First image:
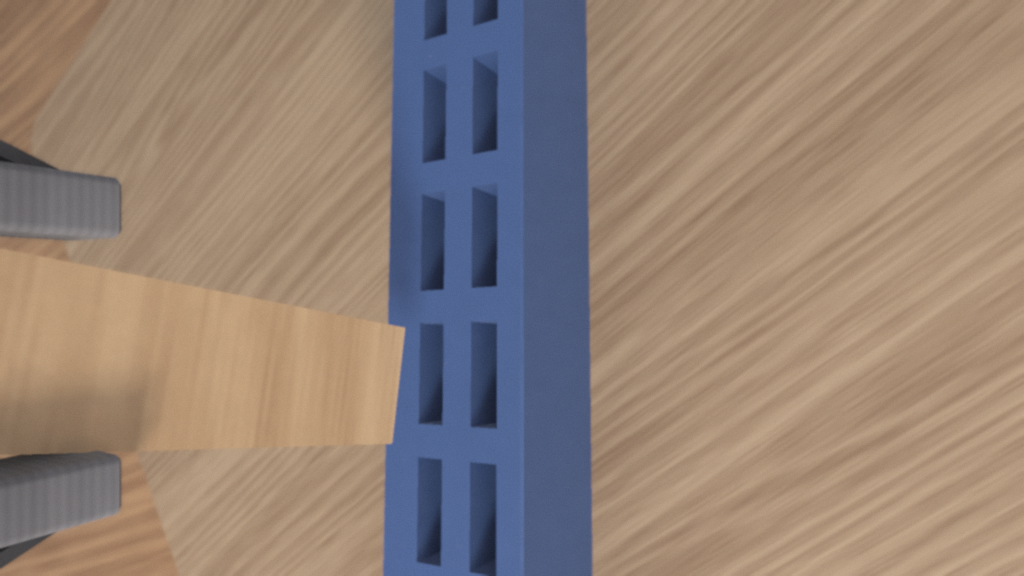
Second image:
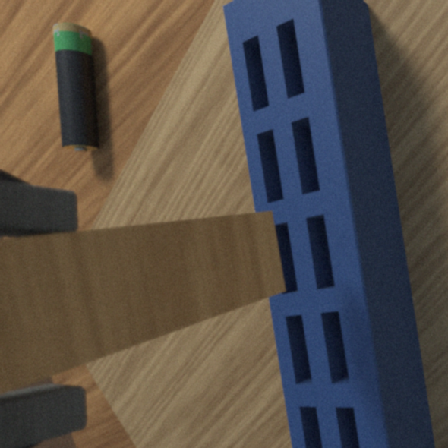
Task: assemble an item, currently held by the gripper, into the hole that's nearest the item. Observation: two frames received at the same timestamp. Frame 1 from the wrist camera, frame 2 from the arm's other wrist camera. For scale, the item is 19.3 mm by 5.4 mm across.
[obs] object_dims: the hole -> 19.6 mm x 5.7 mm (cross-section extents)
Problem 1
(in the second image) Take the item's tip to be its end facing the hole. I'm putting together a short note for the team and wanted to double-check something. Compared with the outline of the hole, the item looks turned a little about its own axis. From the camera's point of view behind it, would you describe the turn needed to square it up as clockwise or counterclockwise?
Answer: Counterclockwise
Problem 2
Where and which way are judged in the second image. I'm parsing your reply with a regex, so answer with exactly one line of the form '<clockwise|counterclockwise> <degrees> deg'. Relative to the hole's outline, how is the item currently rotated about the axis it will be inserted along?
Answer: clockwise 2.9 deg
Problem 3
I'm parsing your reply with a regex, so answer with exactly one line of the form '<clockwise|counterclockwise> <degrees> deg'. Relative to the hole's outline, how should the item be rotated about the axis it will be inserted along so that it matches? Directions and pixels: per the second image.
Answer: counterclockwise 2.9 deg
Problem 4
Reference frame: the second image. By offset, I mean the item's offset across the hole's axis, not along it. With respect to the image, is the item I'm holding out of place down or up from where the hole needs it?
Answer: up
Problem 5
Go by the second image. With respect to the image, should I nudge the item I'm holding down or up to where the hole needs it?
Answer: down
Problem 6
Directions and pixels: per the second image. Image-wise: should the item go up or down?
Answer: Down
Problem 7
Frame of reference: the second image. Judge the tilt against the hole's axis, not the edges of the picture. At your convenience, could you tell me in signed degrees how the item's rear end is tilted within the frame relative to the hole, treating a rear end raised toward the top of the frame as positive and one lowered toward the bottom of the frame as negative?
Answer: -5.0°
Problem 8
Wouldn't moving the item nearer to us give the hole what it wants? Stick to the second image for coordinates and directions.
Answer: Yes
